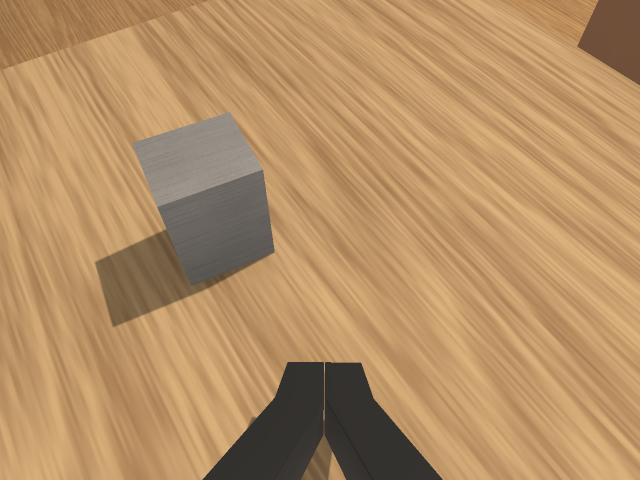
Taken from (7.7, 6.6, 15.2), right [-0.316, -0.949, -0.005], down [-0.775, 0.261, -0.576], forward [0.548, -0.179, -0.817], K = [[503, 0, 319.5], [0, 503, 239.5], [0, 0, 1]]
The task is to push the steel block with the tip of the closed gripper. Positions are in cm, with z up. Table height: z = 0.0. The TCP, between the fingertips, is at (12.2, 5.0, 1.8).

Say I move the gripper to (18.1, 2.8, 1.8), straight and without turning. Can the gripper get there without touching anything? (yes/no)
yes
